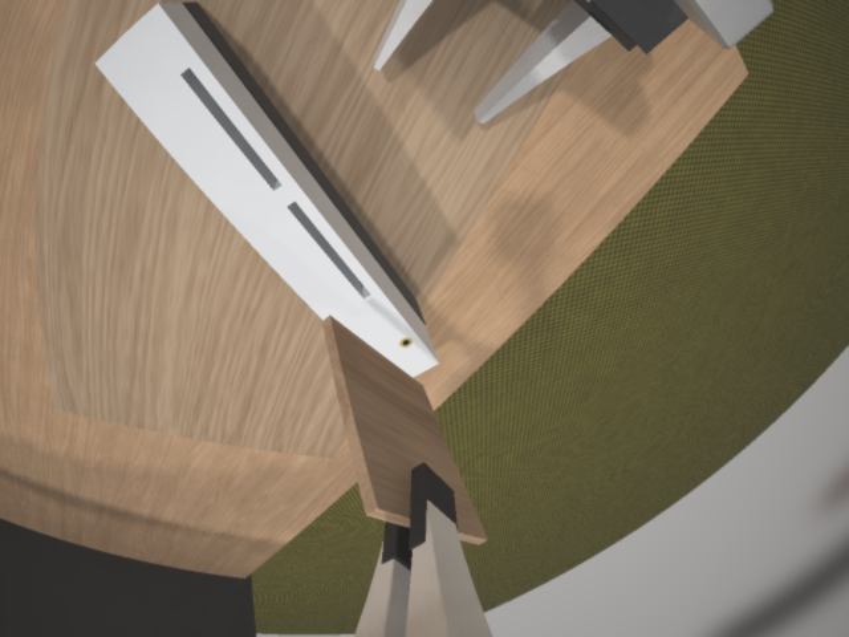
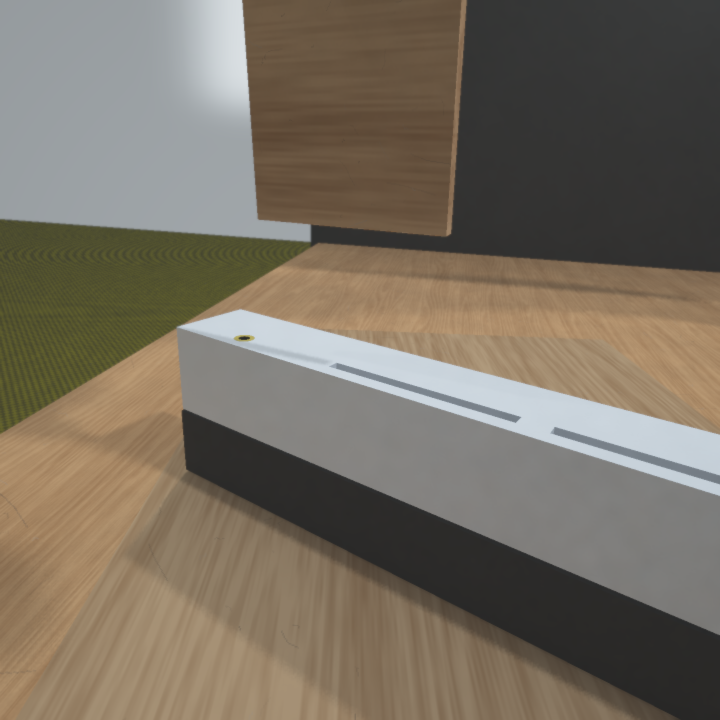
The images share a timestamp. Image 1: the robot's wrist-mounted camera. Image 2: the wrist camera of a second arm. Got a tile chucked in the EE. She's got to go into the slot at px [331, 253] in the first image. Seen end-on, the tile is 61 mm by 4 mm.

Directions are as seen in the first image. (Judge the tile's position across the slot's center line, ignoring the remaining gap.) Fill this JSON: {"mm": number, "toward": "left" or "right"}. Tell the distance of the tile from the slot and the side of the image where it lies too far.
{"mm": 11, "toward": "right"}
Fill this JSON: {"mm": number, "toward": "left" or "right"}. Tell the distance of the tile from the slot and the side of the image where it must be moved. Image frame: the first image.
{"mm": 11, "toward": "left"}
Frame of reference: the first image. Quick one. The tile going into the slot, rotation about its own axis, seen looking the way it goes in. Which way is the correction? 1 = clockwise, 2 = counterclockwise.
1
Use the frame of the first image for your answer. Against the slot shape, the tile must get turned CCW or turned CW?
CW
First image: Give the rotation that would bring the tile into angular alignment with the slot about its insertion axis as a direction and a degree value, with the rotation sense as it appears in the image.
clockwise 7.6 deg
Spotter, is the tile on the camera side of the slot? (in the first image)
No
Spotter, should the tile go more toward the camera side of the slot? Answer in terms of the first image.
Yes
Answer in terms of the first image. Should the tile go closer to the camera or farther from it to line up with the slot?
Closer
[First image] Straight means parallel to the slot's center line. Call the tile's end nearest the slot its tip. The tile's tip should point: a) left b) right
b
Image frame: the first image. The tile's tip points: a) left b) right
a
